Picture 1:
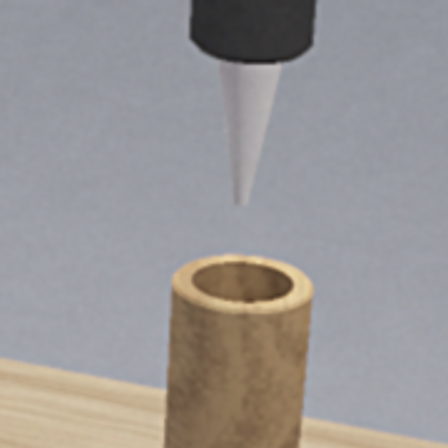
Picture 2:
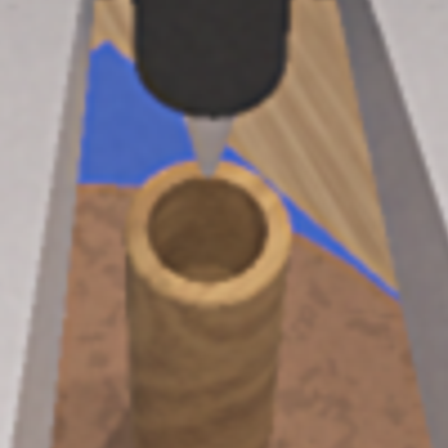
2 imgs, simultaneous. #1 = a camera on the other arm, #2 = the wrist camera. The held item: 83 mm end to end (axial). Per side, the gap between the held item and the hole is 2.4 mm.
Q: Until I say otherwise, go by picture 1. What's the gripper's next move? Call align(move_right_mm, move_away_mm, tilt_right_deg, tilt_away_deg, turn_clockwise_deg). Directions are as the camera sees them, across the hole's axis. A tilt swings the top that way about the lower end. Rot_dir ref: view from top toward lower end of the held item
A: align(0.9, -0.7, 0, 0, 0)
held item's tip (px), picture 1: (240, 203)
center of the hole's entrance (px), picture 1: (242, 281)
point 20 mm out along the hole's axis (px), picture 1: (253, 127)
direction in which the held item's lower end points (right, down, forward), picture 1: [-0.05, 0.85, 0.53]
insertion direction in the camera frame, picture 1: [-0.05, 0.85, 0.53]
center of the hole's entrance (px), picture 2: (207, 229)
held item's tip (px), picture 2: (208, 169)
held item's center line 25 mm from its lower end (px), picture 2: (210, 26)
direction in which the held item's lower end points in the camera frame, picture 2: [0.02, 0.65, 0.76]
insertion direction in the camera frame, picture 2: [0.01, 0.65, 0.76]
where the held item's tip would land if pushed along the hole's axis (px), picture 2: (206, 219)
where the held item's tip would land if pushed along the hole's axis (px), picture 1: (235, 279)
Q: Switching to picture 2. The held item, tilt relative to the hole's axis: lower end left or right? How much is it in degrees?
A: 0 degrees
